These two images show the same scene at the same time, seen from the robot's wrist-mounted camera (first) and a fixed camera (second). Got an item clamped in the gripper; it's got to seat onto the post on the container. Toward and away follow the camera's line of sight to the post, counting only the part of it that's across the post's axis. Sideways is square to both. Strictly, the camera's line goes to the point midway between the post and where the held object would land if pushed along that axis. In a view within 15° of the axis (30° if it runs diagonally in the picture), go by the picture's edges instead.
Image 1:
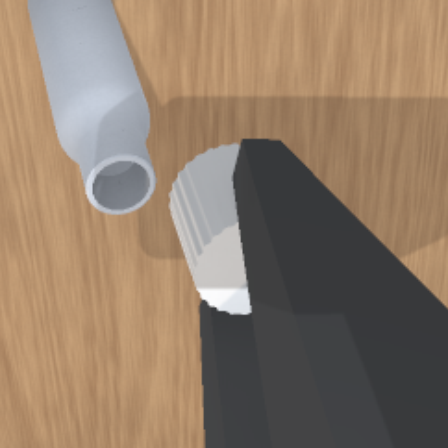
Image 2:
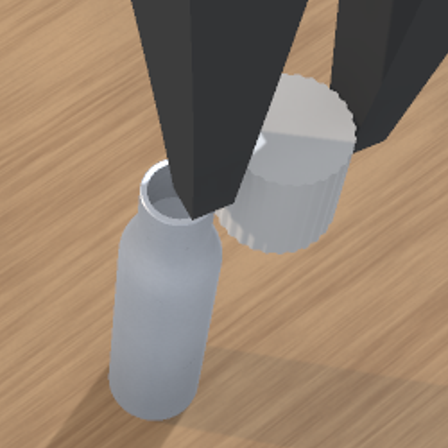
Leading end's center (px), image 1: (225, 193)
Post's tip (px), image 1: (121, 185)
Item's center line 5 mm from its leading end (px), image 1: (232, 210)
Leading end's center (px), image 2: (273, 199)
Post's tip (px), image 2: (178, 190)
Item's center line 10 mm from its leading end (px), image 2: (281, 165)
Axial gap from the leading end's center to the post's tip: 14 mm
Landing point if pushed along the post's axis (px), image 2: (263, 242)
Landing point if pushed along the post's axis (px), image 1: (207, 148)
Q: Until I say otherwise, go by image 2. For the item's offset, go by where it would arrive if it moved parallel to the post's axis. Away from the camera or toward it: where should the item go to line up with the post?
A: Away from it
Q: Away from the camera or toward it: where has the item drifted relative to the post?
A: Toward it
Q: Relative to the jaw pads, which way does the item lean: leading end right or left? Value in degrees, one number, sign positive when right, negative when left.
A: 0
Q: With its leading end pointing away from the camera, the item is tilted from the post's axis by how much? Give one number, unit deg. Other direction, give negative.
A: 0
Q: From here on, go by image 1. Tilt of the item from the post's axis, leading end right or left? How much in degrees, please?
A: 0 degrees
